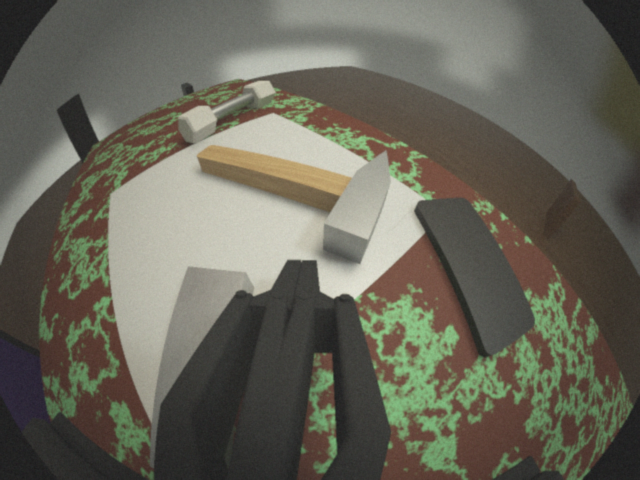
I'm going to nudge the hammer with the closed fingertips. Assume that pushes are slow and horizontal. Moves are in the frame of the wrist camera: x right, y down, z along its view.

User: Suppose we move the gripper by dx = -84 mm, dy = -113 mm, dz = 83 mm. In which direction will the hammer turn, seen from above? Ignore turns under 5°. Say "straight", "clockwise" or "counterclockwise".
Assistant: clockwise
